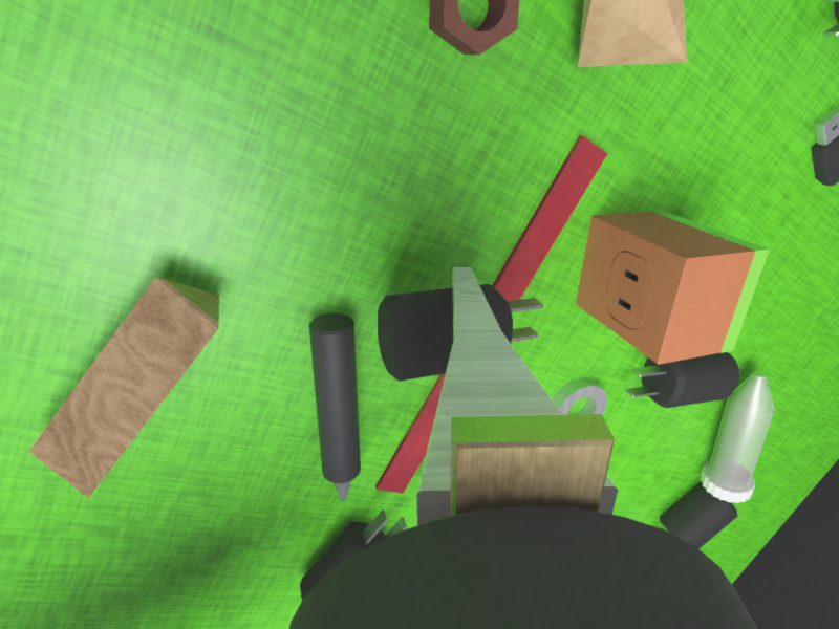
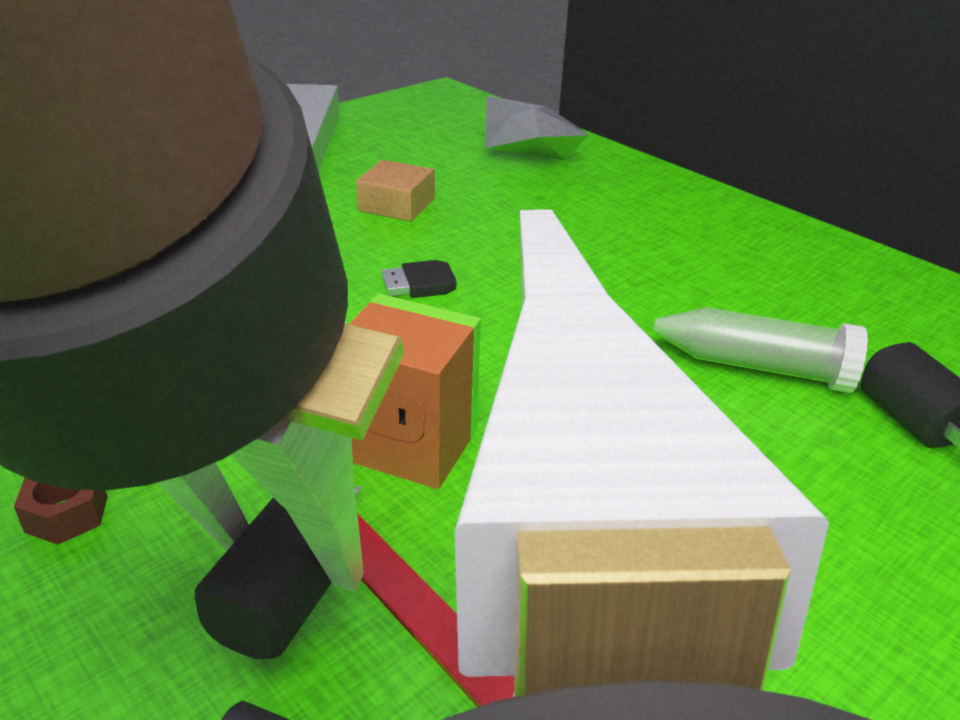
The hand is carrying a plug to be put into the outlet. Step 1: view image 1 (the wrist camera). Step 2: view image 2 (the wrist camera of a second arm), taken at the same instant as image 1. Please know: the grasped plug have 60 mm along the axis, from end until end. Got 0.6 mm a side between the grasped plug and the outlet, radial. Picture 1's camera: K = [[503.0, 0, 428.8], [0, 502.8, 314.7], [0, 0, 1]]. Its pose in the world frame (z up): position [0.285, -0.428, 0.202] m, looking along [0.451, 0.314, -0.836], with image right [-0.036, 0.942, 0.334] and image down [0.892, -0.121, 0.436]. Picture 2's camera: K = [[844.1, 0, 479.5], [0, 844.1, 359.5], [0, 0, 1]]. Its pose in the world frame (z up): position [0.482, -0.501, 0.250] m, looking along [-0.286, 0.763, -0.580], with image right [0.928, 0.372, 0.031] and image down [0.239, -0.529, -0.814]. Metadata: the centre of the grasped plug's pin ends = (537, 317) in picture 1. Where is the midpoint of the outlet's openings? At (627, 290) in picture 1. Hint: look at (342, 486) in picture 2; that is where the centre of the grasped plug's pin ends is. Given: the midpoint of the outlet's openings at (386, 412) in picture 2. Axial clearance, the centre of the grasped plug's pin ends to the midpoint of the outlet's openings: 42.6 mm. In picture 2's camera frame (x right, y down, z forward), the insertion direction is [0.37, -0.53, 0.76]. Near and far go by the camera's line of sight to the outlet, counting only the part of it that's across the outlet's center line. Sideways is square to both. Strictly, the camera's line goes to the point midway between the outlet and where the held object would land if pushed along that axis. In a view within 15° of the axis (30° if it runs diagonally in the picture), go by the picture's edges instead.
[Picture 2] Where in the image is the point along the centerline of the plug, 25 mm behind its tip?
(302, 539)
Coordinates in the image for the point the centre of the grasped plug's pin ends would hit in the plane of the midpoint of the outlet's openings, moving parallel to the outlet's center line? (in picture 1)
(628, 304)
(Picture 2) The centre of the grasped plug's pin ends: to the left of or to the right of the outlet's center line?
right
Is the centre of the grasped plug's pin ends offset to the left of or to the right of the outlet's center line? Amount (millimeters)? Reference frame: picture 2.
3.9 mm right
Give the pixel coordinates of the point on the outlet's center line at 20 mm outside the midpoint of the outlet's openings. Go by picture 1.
(586, 295)
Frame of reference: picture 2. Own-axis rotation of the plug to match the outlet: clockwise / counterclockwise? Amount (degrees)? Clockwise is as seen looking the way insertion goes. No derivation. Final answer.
1° counterclockwise
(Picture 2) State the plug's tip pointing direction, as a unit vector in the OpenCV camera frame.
[0.37, -0.53, 0.76]
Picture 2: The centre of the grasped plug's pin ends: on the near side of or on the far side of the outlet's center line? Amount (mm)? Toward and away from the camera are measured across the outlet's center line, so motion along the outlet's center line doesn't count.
4.6 mm to the near side
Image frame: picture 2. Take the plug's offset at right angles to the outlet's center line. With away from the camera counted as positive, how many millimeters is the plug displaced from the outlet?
-4.6 mm
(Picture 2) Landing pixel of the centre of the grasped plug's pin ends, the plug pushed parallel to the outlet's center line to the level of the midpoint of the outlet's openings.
(400, 412)
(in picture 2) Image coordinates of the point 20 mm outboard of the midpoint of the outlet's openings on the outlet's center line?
(360, 445)
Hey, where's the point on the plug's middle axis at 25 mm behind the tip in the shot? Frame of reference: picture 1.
(478, 325)
